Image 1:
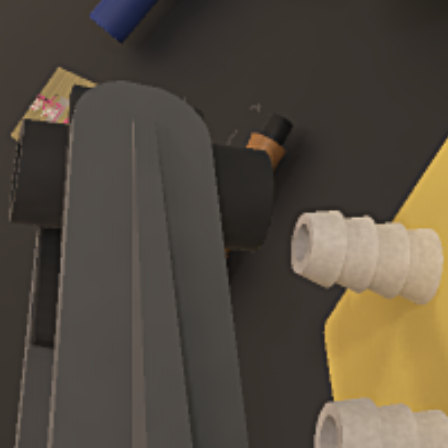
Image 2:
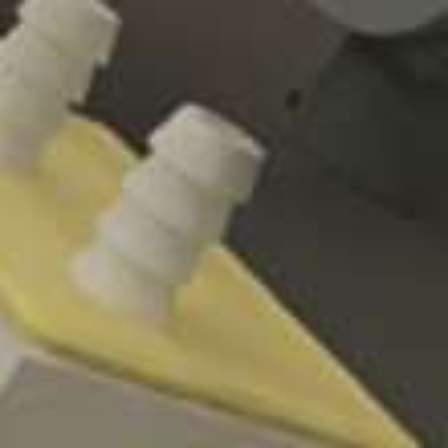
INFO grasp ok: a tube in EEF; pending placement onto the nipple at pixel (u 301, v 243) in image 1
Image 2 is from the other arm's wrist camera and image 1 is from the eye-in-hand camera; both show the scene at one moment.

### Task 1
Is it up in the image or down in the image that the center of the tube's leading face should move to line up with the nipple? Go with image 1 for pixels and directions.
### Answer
Down
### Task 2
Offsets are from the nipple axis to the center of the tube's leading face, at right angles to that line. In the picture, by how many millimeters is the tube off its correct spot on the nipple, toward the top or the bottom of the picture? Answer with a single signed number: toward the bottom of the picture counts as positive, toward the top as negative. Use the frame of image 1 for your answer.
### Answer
-4.8 mm
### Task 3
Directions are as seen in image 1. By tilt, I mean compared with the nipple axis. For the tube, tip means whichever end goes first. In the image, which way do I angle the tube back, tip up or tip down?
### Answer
Tip down
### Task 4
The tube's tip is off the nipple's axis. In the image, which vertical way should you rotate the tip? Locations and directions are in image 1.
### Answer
Down
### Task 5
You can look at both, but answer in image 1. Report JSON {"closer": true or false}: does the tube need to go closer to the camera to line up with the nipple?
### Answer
{"closer": true}
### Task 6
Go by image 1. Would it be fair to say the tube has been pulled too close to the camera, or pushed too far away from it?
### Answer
pushed
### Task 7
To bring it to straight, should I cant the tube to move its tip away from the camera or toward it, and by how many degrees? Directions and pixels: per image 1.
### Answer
Tip away from the camera, 2°
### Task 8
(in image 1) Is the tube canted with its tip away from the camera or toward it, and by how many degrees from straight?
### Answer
Tip toward the camera, 2°
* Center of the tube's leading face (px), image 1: (259, 200)
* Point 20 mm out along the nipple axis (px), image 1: (161, 216)
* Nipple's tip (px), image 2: (224, 130)
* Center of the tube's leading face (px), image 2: (352, 176)
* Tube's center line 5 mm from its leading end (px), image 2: (386, 129)
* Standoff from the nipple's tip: 3.3 mm
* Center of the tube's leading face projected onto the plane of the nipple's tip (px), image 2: (330, 208)
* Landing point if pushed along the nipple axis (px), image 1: (280, 204)
